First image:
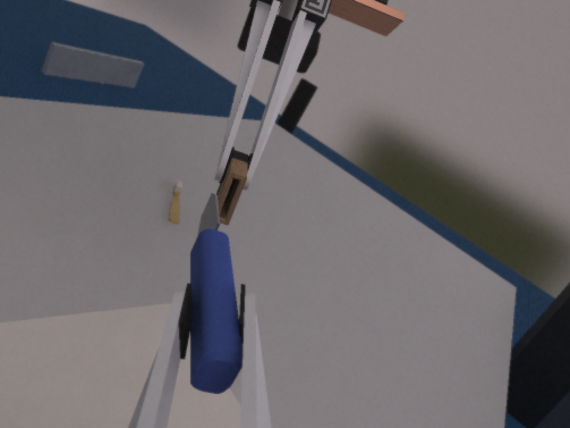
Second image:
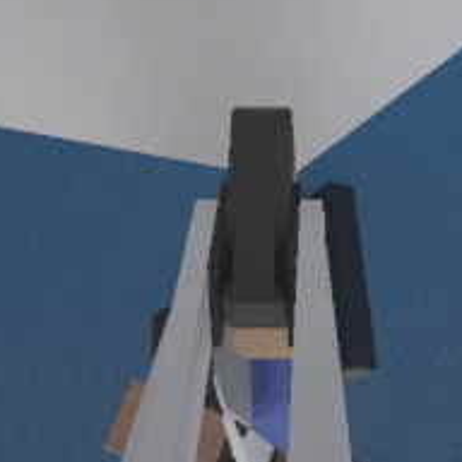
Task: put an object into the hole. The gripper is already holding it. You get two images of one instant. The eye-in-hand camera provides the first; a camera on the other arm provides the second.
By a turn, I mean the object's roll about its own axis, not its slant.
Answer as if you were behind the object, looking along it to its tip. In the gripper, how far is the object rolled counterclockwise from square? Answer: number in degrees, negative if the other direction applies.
-22
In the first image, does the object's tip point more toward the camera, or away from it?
away
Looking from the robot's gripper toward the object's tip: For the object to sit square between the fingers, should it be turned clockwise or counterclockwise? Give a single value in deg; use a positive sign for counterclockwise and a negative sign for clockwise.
22
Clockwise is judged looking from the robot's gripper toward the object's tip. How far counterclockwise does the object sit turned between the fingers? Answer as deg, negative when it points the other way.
-22
